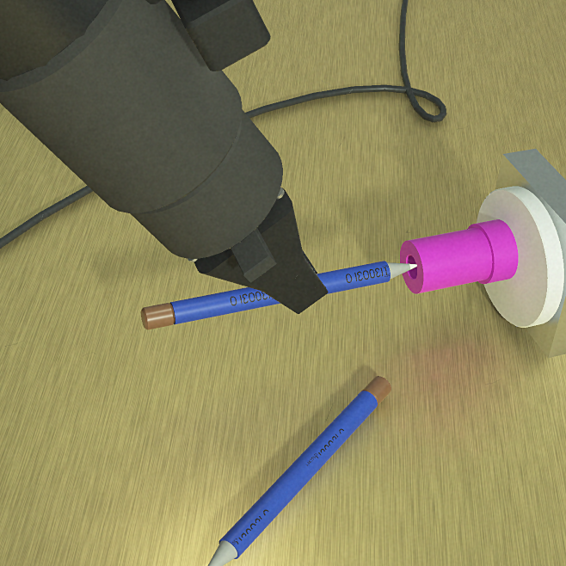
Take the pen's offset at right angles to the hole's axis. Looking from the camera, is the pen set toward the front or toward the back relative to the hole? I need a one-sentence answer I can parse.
It is set toward the front.
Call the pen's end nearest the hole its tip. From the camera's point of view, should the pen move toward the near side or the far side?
Toward the far side.
